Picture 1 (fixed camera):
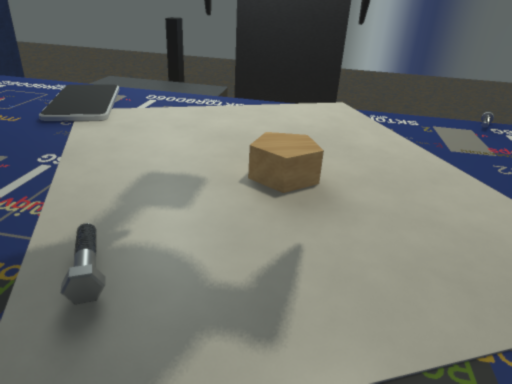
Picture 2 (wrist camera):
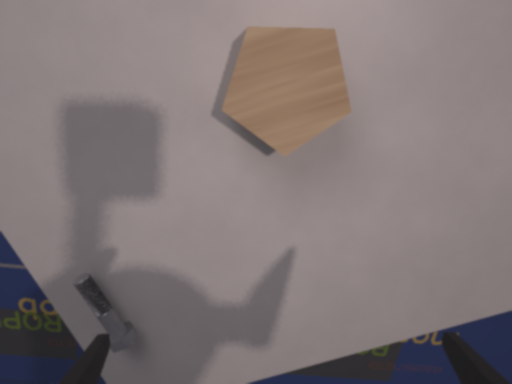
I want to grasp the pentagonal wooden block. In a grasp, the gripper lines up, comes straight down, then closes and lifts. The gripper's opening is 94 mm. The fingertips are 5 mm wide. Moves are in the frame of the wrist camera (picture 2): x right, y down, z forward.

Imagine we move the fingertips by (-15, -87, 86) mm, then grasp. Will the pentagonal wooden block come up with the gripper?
No.

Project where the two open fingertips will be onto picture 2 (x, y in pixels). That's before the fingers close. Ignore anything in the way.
(146, 100) and (331, 102)

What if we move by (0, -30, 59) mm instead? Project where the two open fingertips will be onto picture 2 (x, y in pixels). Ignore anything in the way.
(162, 215) and (377, 216)

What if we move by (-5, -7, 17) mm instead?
(113, 296) and (401, 295)
